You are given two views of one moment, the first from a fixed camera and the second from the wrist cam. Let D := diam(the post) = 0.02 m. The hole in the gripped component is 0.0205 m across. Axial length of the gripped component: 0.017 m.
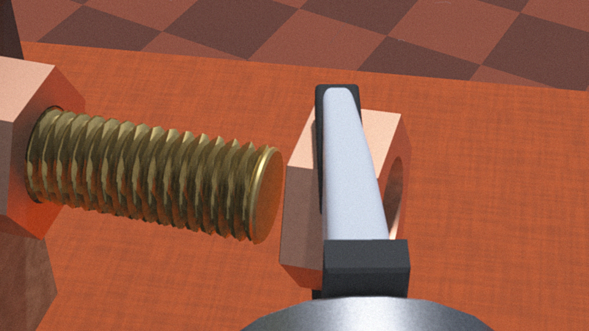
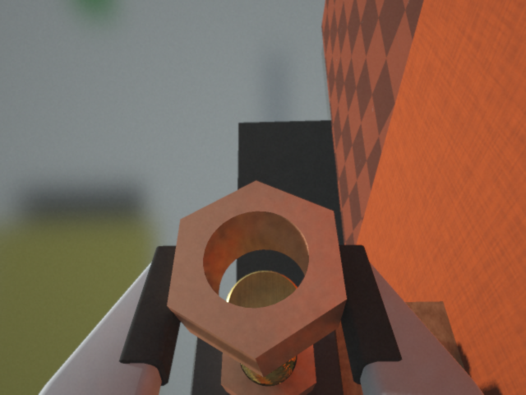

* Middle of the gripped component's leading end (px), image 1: [306, 196]
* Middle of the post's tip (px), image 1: [269, 196]
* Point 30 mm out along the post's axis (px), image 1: [421, 224]
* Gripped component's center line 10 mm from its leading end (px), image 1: [355, 203]
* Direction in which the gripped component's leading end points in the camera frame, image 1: [-0.96, -0.14, 0.26]
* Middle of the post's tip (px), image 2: [264, 306]
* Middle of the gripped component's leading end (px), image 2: [263, 289]
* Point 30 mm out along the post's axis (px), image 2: [260, 246]
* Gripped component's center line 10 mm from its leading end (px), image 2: [259, 270]
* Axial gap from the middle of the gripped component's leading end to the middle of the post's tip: 6.9 mm
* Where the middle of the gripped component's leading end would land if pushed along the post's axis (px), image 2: [263, 300]
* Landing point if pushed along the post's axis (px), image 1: [272, 190]
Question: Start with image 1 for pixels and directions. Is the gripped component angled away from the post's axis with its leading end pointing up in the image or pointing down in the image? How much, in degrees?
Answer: 2 degrees down
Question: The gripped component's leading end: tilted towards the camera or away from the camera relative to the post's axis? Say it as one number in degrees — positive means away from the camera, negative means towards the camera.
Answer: 2
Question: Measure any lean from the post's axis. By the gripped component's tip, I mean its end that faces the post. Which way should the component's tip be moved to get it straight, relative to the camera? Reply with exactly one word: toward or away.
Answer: toward
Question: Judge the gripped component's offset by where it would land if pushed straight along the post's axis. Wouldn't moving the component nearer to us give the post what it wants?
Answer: Yes
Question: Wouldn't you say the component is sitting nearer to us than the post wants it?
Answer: No
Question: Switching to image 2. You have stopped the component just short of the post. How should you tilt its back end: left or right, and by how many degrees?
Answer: Right, 3°
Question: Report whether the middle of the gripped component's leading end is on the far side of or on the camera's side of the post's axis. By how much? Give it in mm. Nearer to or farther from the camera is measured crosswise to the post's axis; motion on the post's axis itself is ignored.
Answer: 1.5 mm to the far side
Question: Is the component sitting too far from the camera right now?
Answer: Yes
